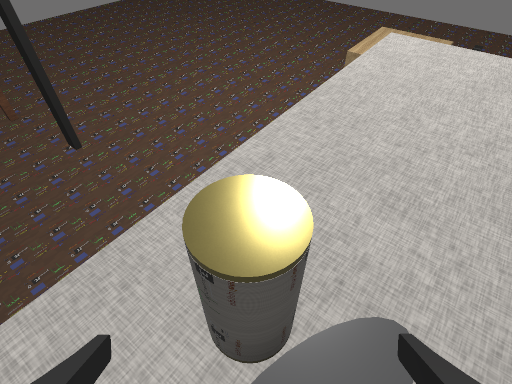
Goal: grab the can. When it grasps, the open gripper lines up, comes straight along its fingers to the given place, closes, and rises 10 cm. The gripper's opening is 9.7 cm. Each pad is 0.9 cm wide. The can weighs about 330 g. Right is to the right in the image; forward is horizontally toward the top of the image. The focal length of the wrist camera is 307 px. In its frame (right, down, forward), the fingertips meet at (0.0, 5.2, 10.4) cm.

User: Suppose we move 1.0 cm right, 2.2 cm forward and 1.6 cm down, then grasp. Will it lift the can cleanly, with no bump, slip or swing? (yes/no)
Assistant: no

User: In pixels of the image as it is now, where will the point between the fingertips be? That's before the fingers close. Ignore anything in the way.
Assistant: (277, 304)

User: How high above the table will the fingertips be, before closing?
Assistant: 11.6 cm
